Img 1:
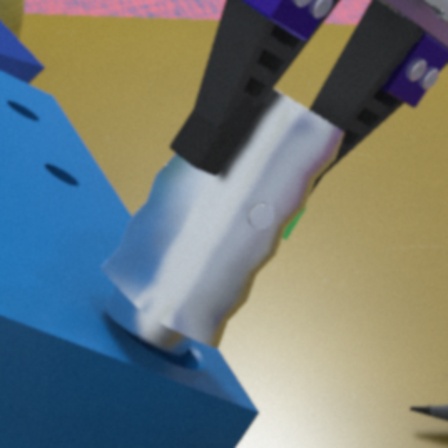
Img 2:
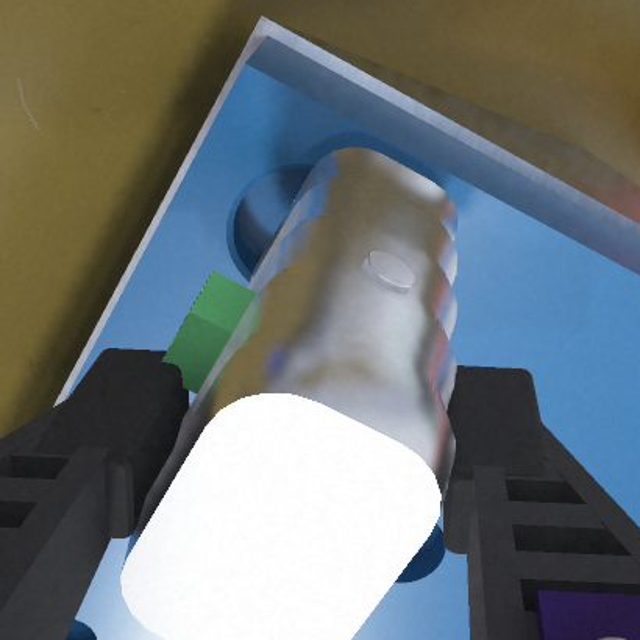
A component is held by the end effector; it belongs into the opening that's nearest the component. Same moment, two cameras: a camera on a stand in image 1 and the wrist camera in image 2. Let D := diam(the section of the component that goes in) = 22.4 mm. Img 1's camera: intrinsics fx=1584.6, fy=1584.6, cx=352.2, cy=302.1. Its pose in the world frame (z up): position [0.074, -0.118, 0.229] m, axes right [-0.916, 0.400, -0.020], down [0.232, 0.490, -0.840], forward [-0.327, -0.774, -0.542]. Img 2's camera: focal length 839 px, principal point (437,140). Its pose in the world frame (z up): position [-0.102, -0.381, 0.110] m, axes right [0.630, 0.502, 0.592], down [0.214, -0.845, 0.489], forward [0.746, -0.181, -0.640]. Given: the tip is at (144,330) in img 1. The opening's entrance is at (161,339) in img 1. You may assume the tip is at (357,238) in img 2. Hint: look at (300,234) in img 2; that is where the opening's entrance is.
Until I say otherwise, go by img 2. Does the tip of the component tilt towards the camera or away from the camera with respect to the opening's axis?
towards
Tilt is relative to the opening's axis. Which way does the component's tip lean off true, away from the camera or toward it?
Toward
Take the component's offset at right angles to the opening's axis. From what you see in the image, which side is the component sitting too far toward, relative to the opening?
The right
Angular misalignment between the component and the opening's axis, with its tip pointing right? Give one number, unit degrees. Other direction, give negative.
6
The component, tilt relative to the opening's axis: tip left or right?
right
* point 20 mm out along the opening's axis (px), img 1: (204,273)
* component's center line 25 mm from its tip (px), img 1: (198,241)
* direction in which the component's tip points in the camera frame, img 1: [-0.53, 0.84, 0.10]
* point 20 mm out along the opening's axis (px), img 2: (290,284)
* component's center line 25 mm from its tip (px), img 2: (336,318)
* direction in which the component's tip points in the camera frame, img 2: [0.03, -0.34, 0.94]
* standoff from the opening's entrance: 2 mm
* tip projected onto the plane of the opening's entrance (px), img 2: (357,233)
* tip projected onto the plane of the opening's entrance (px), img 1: (139,338)
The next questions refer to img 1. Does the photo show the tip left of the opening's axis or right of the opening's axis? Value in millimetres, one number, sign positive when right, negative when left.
-5
